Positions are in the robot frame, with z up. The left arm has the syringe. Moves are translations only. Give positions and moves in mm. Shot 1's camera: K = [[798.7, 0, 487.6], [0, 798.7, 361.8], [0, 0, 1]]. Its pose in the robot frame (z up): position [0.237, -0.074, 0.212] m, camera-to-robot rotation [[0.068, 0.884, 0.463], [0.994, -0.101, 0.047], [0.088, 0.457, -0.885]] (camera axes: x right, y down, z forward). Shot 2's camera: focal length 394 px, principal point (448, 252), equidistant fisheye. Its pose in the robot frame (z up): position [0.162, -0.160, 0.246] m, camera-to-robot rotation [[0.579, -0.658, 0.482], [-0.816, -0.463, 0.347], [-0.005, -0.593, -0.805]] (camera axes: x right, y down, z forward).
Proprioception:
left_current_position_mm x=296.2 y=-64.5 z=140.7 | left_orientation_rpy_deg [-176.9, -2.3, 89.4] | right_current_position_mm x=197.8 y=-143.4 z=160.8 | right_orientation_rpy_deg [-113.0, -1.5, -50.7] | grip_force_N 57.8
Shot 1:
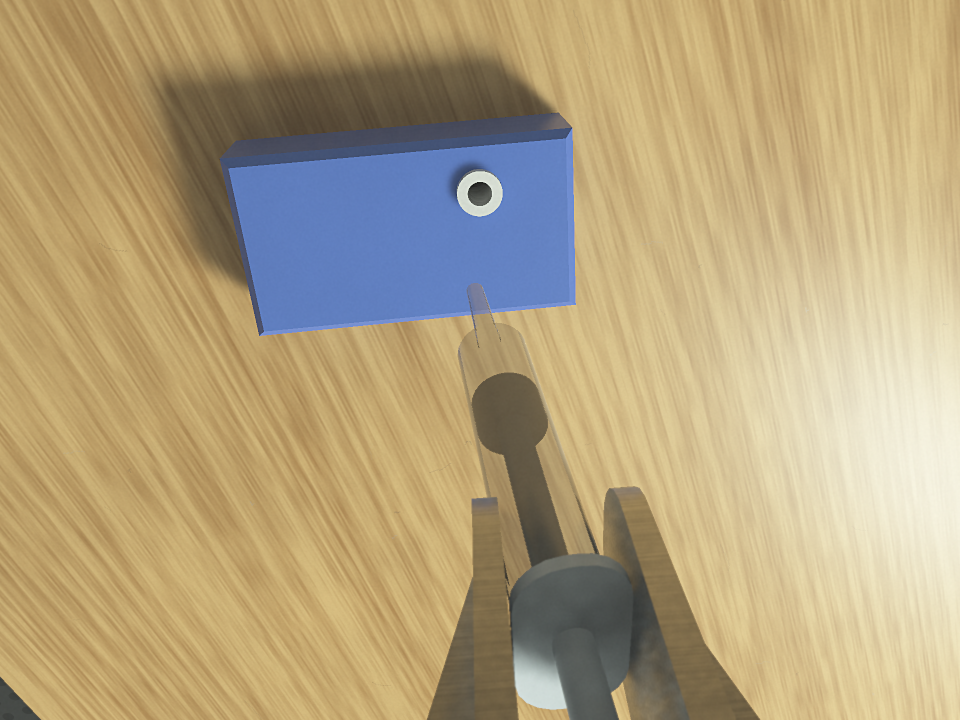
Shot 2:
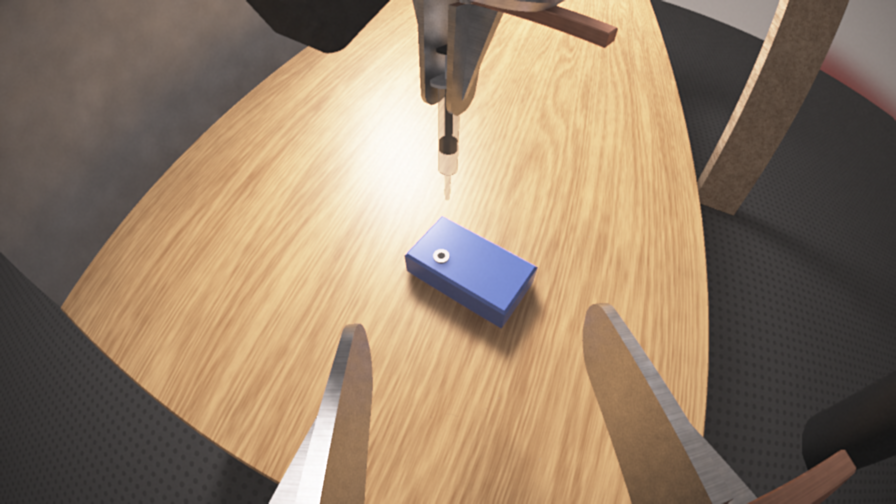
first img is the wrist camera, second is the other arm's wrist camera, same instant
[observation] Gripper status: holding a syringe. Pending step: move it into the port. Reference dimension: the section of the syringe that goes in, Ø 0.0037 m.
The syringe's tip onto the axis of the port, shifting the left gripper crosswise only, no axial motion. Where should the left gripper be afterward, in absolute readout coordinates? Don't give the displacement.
x=296.2 y=-58.9 z=140.7
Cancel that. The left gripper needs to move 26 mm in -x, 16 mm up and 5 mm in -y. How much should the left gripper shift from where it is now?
x=-26.0 y=-5.0 z=16.0
